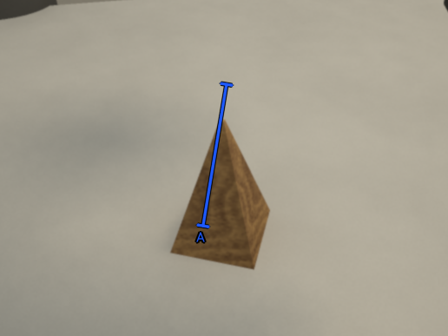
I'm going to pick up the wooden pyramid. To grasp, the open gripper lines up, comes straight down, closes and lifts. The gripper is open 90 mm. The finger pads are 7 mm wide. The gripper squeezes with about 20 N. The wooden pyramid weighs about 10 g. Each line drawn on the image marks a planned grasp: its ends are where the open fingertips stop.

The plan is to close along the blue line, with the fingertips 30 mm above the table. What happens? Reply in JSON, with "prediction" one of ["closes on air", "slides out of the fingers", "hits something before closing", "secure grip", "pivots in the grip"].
{"prediction": "secure grip"}
